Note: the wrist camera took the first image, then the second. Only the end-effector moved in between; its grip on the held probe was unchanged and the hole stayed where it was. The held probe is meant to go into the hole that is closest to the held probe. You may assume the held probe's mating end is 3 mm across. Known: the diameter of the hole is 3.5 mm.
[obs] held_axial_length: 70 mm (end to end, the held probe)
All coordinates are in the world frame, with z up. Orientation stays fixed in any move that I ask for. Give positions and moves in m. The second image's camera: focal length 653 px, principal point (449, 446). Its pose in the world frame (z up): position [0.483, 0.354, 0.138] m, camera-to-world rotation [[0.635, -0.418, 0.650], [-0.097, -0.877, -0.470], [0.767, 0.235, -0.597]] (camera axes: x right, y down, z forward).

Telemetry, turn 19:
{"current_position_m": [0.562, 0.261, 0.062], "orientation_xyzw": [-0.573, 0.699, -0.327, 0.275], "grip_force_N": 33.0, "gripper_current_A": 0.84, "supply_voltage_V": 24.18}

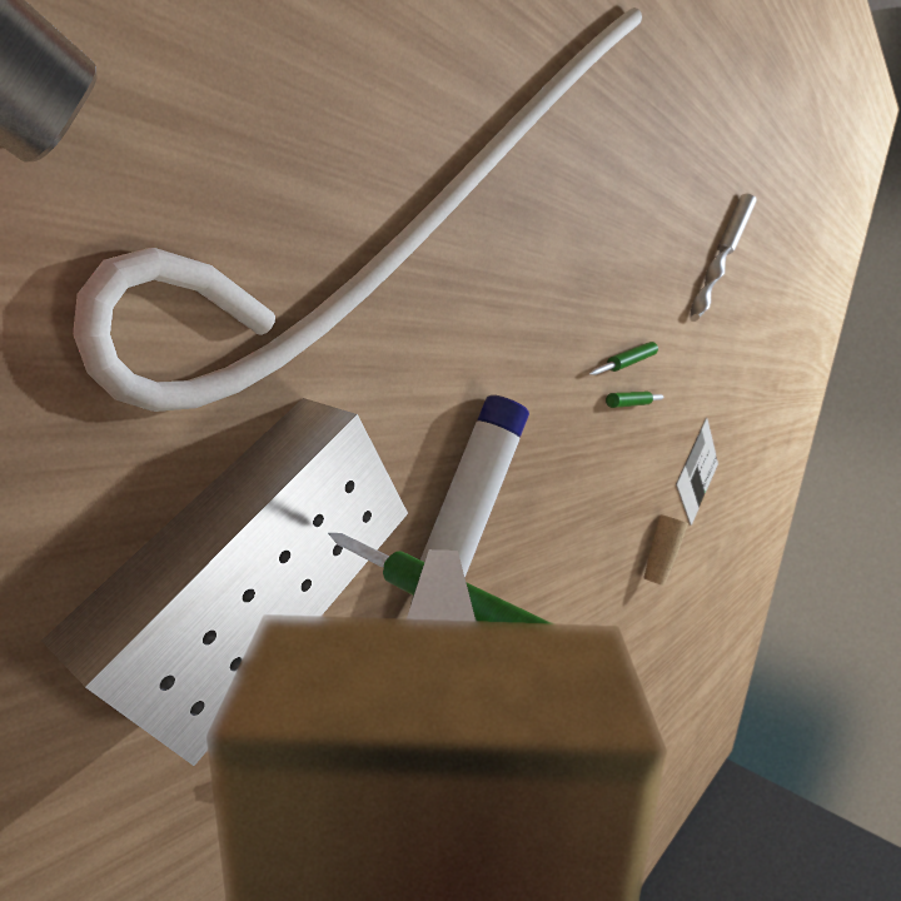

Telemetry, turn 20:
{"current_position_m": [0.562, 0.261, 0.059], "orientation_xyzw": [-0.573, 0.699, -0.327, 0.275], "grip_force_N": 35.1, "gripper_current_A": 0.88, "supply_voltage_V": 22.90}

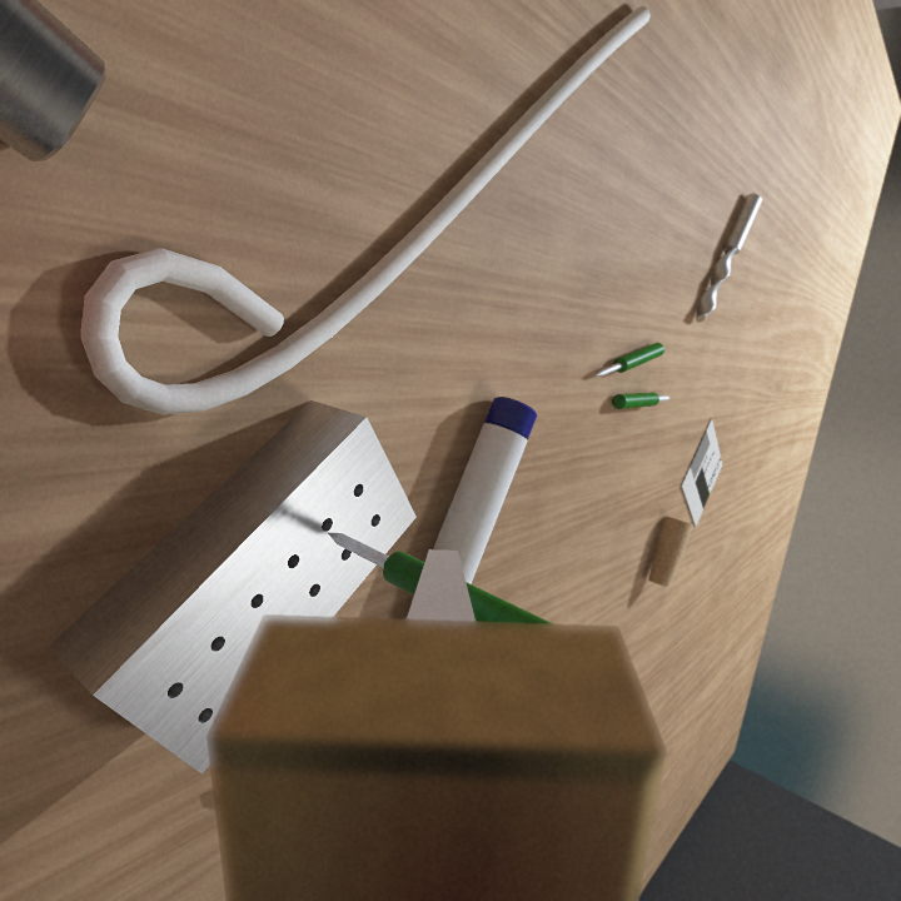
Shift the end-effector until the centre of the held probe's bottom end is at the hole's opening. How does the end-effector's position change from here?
[0.000, 0.002, 0.000]
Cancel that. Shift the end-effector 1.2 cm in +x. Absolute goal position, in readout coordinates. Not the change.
[0.574, 0.261, 0.059]
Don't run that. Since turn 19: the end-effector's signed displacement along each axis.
[0.000, 0.000, -0.003]
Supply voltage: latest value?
22.90 V
